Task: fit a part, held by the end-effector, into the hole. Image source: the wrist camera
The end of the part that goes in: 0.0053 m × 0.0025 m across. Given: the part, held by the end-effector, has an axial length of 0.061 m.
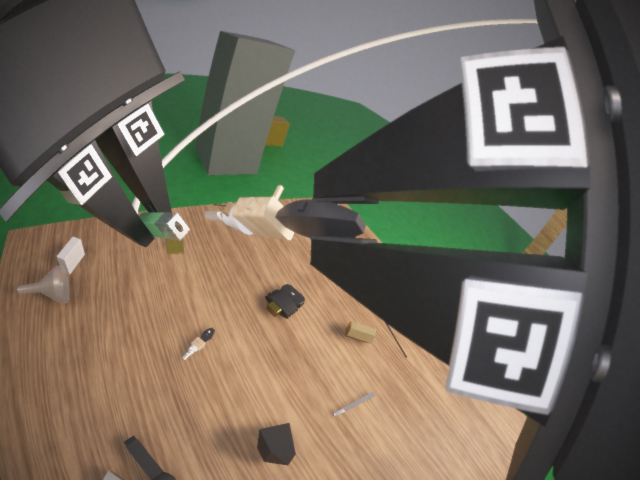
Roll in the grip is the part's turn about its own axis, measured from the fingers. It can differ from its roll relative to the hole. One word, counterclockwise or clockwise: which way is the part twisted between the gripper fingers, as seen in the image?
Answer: clockwise

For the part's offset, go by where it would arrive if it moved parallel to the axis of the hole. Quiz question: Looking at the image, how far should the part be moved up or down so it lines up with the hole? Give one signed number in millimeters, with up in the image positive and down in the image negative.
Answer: -4.7 mm

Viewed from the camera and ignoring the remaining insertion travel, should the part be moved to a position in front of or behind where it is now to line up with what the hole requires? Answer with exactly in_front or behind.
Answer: in_front

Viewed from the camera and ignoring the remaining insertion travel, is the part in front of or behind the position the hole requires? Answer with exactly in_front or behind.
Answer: behind

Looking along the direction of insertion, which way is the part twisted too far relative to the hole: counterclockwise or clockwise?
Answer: counterclockwise

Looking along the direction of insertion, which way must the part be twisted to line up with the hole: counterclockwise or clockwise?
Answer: clockwise
